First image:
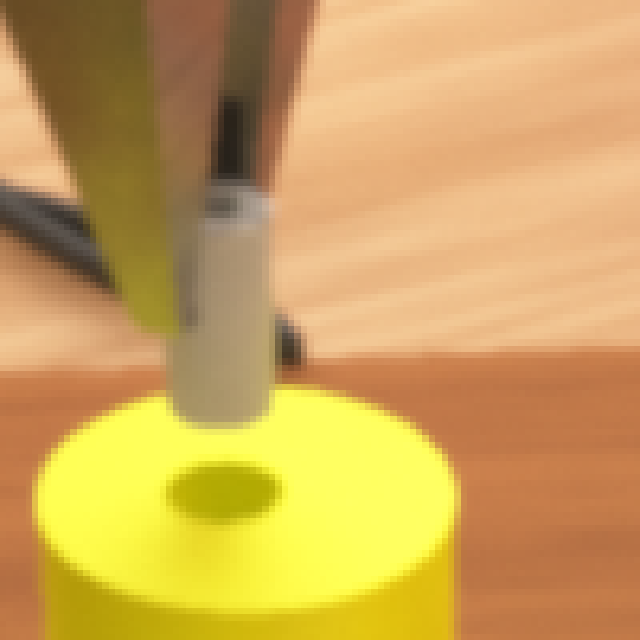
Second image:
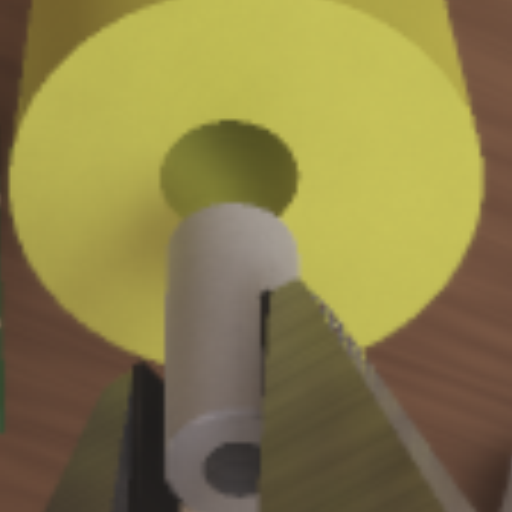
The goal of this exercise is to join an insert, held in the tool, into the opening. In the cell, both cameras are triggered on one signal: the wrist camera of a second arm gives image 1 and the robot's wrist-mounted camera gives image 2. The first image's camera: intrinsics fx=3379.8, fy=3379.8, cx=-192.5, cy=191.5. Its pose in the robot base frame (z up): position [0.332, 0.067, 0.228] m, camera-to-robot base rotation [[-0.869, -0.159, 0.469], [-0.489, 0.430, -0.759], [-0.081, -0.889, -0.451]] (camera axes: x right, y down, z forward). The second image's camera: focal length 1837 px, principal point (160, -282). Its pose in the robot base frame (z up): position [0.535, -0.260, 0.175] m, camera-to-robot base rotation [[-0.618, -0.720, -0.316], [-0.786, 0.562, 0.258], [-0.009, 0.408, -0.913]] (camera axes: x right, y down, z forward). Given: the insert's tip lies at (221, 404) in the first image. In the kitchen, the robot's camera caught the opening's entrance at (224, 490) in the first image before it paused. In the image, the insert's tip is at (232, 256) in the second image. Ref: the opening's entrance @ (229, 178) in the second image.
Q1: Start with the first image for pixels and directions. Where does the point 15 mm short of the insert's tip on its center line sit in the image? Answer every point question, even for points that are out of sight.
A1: (217, 272)

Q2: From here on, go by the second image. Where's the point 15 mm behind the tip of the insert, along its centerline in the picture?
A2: (236, 392)

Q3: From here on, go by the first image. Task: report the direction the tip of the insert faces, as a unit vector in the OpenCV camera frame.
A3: [0.08, 0.89, 0.46]

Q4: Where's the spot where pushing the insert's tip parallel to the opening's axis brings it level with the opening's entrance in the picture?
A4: (223, 490)

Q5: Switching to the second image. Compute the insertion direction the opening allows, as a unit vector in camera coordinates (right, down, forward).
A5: [0.01, -0.41, 0.91]

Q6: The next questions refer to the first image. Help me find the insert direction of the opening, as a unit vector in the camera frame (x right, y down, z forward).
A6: [0.08, 0.89, 0.45]

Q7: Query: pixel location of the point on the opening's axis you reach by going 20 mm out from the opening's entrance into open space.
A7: (218, 318)

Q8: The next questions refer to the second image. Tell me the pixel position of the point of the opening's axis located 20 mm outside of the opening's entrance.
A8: (235, 342)

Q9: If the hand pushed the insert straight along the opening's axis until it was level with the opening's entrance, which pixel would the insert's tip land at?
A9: (228, 177)

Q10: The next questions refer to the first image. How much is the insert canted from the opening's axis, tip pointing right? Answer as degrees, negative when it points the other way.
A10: 0

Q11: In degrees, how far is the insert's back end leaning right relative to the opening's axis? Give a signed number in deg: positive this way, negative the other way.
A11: 0
